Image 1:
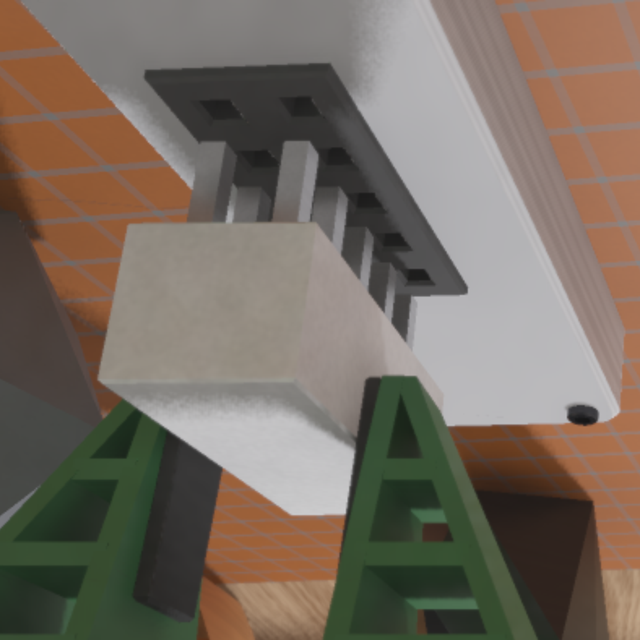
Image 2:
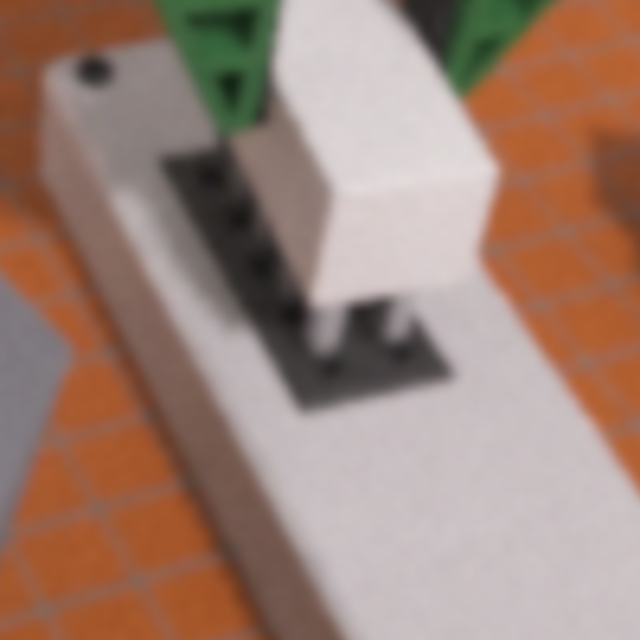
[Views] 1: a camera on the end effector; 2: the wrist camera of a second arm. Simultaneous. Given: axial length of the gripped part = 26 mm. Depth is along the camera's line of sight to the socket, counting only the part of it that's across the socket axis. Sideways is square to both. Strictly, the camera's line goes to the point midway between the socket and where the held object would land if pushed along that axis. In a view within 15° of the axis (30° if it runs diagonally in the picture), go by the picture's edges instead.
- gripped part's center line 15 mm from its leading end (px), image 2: [324, 129]
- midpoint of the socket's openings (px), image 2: [300, 257]
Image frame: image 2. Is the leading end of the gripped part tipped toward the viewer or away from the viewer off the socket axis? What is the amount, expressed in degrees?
2 degrees away
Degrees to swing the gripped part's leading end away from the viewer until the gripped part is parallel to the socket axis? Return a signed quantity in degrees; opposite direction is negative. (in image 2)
-2
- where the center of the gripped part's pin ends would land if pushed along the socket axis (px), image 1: [327, 203]
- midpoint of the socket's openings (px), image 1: [328, 204]
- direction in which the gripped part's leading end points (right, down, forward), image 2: [-0.11, 0.75, 0.66]
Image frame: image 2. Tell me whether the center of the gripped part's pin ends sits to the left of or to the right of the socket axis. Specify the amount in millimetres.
0.1 mm left
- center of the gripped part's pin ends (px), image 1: [322, 232]
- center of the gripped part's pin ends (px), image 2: [303, 231]
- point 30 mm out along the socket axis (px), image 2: [336, 40]
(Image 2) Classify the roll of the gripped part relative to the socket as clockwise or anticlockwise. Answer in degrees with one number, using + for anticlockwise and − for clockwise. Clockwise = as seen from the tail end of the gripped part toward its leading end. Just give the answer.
-3
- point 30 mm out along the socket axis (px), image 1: [286, 454]
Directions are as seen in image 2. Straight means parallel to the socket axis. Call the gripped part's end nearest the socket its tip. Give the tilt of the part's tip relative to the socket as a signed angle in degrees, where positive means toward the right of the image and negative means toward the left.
-2°
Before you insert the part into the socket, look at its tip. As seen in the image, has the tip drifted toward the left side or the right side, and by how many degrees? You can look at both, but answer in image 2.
The left side, 2 degrees
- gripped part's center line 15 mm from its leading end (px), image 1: [305, 357]
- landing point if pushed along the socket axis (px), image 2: [299, 256]
